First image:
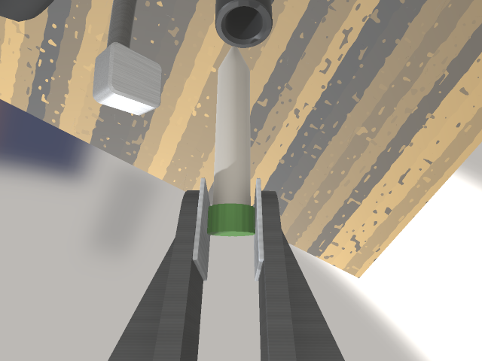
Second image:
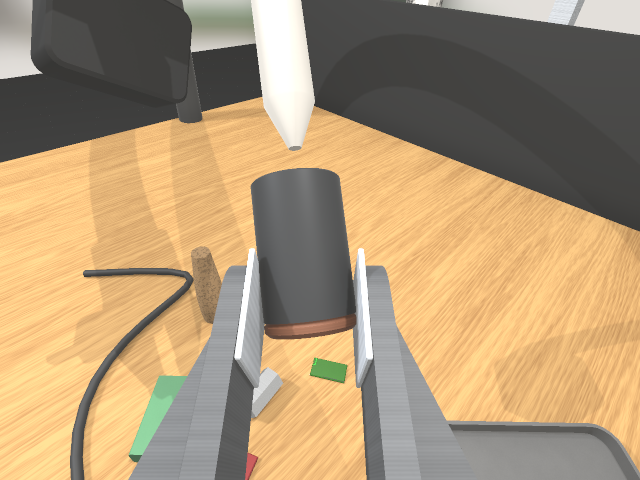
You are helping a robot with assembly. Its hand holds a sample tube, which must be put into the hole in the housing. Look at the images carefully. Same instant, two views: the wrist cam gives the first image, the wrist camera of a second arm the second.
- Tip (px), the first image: (234, 49)
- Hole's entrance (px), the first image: (243, 26)
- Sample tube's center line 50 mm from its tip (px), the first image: (232, 176)
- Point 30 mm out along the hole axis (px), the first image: (245, 97)
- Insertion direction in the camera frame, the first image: [-0.01, -0.96, 0.29]
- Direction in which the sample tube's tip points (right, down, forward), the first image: [0.01, -0.95, 0.30]
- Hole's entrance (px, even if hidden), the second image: (295, 182)
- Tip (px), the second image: (295, 148)
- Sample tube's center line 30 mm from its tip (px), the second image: (279, 23)
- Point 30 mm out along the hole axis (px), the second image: (282, 63)
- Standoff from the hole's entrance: 6.0 mm
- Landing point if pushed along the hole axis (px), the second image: (298, 174)
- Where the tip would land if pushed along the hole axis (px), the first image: (234, 36)
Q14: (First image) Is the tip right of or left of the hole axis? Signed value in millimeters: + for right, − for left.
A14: -3.6
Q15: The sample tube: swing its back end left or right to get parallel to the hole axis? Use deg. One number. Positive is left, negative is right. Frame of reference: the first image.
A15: -1
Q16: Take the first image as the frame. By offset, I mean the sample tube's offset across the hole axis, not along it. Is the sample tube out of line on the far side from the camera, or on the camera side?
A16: On the far side from the camera, 4.3 mm.
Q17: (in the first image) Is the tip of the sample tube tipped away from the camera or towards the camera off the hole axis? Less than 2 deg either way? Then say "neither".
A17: neither
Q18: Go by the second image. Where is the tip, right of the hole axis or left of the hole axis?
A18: Right
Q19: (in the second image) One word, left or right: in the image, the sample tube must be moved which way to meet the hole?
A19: left
